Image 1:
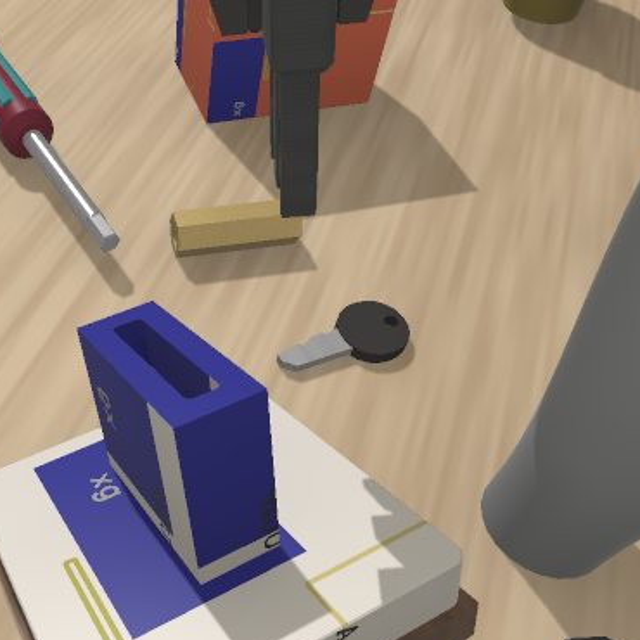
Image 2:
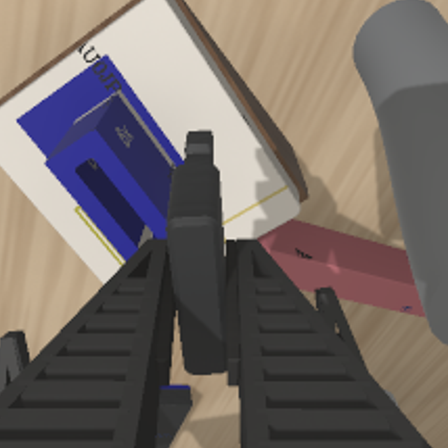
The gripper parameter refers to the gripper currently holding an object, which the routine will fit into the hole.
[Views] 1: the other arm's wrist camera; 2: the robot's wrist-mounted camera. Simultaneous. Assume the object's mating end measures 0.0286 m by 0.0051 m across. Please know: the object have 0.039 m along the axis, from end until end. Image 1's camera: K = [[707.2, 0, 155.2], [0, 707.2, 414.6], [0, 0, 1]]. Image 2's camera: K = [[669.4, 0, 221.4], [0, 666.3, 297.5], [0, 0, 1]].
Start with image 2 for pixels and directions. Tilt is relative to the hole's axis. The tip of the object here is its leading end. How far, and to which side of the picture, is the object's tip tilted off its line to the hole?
4.4° to the left
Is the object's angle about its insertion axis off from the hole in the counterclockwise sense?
No.
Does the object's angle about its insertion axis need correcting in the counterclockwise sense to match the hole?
Yes.
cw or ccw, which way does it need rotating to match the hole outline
ccw
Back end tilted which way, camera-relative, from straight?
Away from the camera.
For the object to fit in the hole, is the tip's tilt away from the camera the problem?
No
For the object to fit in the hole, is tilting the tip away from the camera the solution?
Yes
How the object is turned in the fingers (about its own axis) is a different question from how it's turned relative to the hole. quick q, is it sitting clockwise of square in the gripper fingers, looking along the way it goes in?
no
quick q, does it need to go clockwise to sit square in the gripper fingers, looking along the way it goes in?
yes
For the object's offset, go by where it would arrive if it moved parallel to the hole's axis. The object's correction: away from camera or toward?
Away from the camera.
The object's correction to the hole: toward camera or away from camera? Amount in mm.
Away from camera, 21.9 mm.
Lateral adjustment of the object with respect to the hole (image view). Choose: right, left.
Left
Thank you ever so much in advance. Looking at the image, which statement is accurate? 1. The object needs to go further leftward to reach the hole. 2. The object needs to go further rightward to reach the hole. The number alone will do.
1
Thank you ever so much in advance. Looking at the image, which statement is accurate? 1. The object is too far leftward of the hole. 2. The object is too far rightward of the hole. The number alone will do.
2
